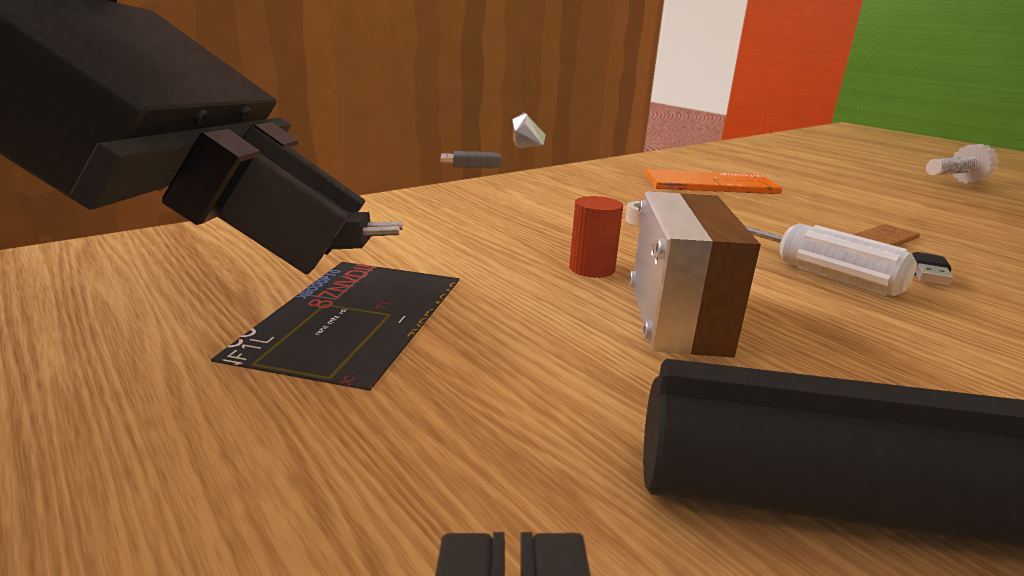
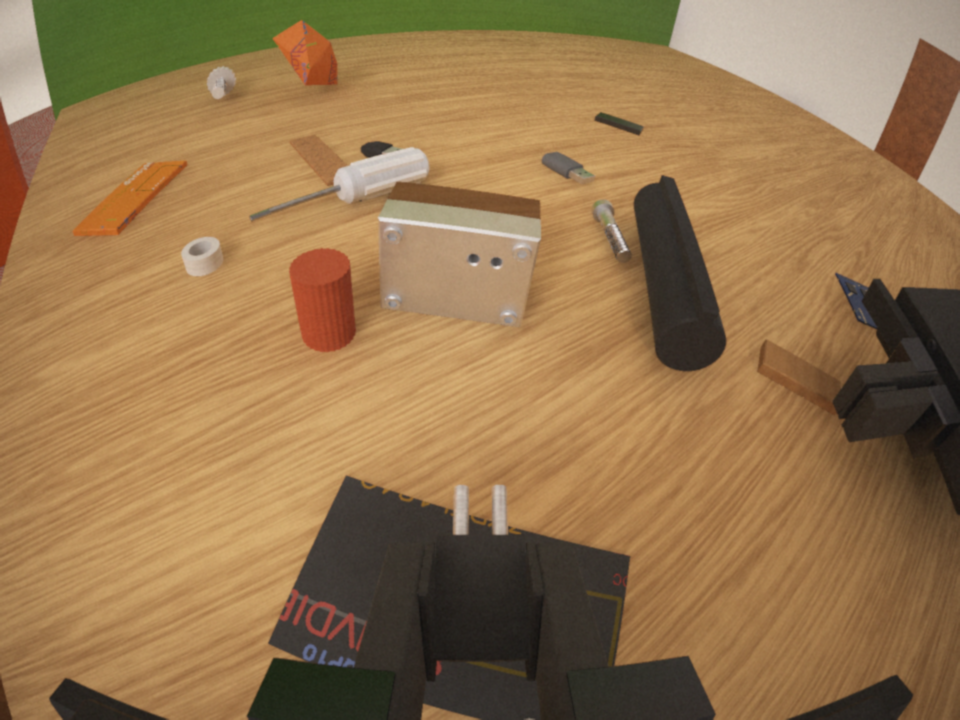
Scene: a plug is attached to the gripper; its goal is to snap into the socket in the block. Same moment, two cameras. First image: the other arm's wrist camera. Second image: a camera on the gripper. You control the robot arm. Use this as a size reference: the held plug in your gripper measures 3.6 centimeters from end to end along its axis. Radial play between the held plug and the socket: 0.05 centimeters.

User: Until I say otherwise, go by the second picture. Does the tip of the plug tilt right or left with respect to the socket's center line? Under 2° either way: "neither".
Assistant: left

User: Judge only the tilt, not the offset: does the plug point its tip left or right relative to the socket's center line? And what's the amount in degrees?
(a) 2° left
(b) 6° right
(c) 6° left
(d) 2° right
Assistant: c
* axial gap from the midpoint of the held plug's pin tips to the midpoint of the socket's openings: 88 mm
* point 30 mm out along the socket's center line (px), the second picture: [477, 318]
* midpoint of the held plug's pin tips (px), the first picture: [400, 227]

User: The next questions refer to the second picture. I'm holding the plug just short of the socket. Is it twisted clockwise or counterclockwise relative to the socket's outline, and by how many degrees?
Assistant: Counterclockwise, 6 degrees.

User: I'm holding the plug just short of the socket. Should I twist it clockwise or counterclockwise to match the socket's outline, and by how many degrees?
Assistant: Clockwise, 6 degrees.
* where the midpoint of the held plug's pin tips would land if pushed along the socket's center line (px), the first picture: [659, 244]

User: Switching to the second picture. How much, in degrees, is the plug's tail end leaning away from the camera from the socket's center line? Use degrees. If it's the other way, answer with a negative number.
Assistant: 5

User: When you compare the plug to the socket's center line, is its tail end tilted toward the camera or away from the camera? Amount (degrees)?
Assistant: away, 5°
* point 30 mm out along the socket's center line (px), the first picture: [569, 248]
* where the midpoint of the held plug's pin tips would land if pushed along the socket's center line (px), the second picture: [502, 250]
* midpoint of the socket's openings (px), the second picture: [484, 261]
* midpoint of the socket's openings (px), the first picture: [654, 253]
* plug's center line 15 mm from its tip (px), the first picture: [357, 229]
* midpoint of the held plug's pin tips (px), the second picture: [480, 487]
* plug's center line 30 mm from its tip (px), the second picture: [480, 628]

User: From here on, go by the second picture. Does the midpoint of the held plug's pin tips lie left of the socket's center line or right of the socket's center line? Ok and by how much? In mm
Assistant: right, 6 mm

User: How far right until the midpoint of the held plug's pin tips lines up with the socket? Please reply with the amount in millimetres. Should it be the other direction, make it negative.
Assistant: -6

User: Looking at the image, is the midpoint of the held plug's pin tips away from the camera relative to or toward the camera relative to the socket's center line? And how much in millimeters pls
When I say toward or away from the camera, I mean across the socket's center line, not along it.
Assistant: toward, 5 mm
